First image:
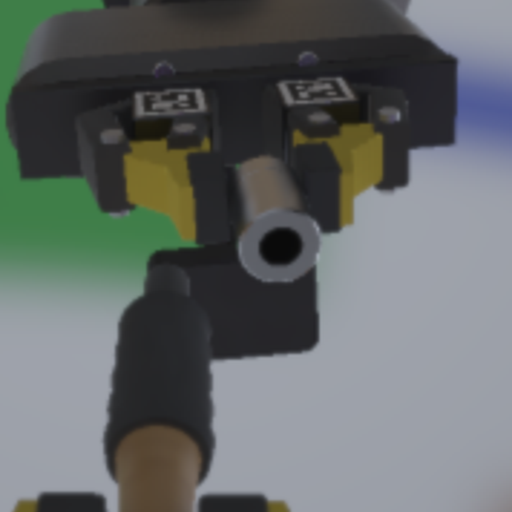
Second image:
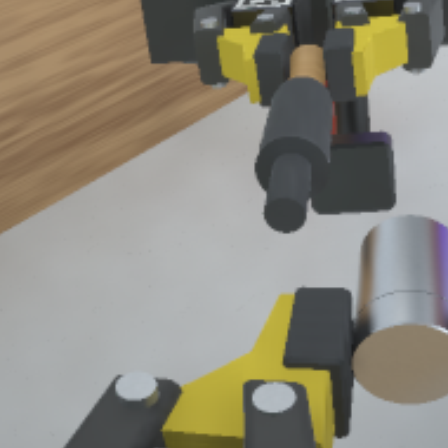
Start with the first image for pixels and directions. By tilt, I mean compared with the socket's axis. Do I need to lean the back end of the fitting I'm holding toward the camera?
No.

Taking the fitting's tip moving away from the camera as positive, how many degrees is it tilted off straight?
4°

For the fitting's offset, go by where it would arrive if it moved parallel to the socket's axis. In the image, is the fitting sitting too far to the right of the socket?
No

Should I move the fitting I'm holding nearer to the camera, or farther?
I should move it farther.

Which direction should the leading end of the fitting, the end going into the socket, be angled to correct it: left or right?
left
